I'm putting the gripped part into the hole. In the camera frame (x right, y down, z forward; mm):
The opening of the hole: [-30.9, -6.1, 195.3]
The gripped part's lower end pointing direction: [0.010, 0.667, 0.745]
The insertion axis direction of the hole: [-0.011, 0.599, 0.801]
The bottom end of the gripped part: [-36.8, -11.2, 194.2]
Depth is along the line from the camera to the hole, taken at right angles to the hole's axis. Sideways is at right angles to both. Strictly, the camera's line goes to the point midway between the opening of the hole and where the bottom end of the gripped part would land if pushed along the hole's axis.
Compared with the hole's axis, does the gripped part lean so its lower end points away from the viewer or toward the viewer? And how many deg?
5° toward

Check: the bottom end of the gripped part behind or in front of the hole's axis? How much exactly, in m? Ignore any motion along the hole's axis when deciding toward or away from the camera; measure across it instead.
0.005 m behind

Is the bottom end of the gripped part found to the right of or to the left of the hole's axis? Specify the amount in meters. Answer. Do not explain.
0.005 m left
